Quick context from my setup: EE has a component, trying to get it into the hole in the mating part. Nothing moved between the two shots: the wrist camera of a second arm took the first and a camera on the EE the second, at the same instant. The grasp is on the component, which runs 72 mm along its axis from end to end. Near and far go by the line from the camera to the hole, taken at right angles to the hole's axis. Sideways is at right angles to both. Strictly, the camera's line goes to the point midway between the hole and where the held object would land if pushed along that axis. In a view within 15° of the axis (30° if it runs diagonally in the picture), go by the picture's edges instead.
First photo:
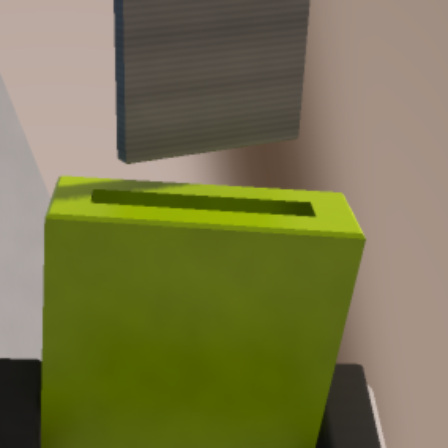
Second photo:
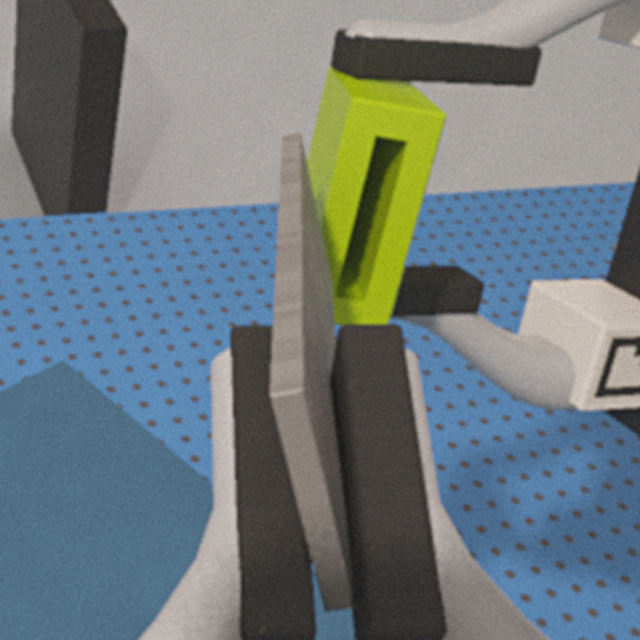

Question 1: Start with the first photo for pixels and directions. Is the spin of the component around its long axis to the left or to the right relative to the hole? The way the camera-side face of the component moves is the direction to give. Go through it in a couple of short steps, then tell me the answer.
Across its tip, its midline runs from (121, 162) to (292, 137)
Matched to the hole, that would run from (114, 153) to (306, 145)
So it's rolled about 25° to the right
So: right

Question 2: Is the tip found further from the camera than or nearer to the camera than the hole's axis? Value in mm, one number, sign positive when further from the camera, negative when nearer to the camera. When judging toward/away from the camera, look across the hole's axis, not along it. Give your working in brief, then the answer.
The first photo: tip at (209, 149), hole at (201, 202)
The second photo: tip at (307, 209), hole at (369, 221)
Let g be the gap along the axis, d the offset away from the first photo's camera, and s the offset to the right in the first photo
s ≈ 0.1 mm
In the first photo it looks 5.8 mm out along the axis: 0.95 g + 0.32 d = 5.8
In the second photo it looks -5.5 mm out along the axis: 0.29 g - 0.67 d - 0.69 s = -5.5
Solving: g = 2.9 mm, d = 9.4 mm
So: 9.4

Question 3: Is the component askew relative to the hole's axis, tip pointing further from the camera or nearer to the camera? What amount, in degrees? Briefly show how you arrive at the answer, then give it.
Tip at (209, 149)
10 mm back along its center line: (212, 52)
If it were straight, that would be at (221, 53)
The difference has a component of 0.8 px further from the camera
At about 1.81 px/mm, that's 0.8 / 1.81 = 0.4 mm
Its back end leans asin(0.4 / 10) = 2° that way, so its tip points nearer to the camera
So: nearer, 2°

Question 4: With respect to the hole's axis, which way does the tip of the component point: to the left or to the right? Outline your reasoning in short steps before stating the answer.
Tip at (209, 149)
10 mm back along its center line: (212, 52)
If it were straight, that would be at (221, 53)
The difference has a component of 9.2 px to the left
At about 9.52 px/mm, that's 9.2 / 9.52 = 1.0 mm
Its back end leans asin(1.0 / 10) = 6° that way, so its tip points to the right
So: right

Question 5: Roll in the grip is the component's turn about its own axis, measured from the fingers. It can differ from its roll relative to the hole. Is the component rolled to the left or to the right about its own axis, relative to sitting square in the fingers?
right
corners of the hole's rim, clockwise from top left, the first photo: (93, 188), (310, 202), (316, 217), (90, 202)
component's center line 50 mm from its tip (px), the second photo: (311, 378)
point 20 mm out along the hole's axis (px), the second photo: (391, 263)
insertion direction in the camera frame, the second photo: [0.05, -0.43, 0.90]
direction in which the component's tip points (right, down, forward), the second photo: [0.12, -0.50, 0.86]
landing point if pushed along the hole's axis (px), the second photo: (305, 204)
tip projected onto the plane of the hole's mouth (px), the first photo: (206, 175)

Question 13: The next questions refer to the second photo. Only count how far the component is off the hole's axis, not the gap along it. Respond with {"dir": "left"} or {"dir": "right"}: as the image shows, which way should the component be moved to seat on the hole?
{"dir": "right"}

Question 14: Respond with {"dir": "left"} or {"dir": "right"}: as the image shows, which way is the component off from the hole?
{"dir": "left"}
